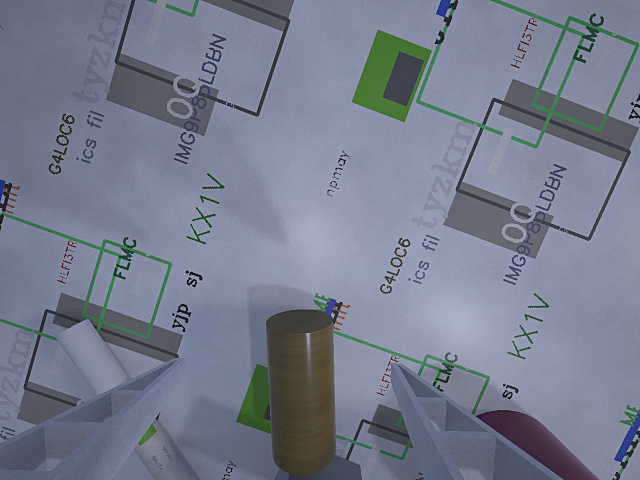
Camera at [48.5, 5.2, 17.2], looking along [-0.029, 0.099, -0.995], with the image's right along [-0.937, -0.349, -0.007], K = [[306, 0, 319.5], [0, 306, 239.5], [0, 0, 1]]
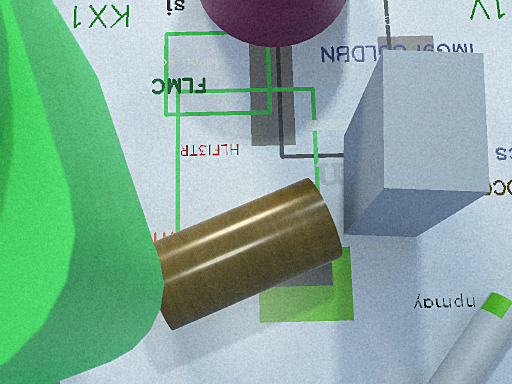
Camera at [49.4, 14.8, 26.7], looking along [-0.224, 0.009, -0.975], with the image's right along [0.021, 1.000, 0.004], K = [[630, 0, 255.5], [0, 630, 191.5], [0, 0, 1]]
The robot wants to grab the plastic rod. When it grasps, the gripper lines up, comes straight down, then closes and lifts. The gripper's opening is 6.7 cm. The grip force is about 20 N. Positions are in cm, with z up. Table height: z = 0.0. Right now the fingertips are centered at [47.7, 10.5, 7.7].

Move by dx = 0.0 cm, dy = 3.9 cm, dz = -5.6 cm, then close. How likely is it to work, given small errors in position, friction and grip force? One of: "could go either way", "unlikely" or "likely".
likely
